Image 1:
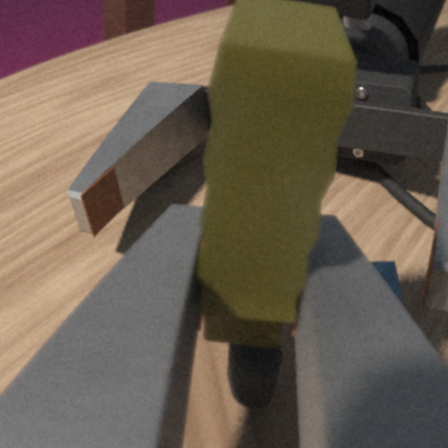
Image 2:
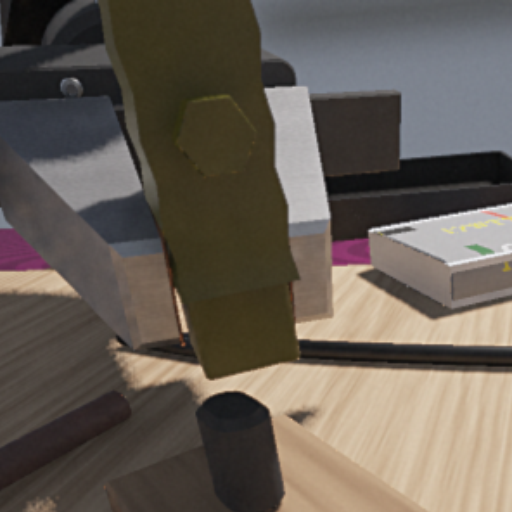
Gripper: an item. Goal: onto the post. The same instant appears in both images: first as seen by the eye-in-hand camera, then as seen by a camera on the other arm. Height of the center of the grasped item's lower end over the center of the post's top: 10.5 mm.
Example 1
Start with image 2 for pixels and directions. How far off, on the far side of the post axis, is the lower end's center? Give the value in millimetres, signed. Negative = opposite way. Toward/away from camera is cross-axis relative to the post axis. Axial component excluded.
-1.5
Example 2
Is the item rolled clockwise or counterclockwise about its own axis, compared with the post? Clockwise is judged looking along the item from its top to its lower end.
Clockwise
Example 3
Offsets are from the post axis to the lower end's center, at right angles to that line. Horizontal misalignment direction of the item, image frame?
right
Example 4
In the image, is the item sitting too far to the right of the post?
Yes
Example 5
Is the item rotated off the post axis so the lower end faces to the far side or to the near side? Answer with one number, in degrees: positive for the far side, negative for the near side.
1.2
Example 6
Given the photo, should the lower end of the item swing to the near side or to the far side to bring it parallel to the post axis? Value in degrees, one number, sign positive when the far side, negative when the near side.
-1.2
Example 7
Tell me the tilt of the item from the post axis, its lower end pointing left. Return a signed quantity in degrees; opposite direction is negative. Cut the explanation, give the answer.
-1.0
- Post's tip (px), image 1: (256, 342)
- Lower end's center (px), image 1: (243, 307)
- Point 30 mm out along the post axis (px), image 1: (270, 252)
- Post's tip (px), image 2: (230, 404)
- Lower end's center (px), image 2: (243, 349)
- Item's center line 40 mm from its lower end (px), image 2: (186, 88)
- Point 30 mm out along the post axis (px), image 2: (194, 235)
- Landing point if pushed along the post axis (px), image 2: (254, 403)
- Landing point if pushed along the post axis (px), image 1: (240, 334)
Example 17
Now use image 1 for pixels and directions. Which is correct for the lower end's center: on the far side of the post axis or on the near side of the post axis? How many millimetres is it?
Far side, 1.7 mm
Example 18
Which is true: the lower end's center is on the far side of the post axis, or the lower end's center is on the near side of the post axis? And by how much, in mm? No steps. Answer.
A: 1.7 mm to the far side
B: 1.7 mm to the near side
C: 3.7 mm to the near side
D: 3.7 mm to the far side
A
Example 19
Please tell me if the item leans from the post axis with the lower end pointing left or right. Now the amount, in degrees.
Left, 1.1 degrees
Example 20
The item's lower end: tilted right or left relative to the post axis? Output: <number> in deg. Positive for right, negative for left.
-1.1
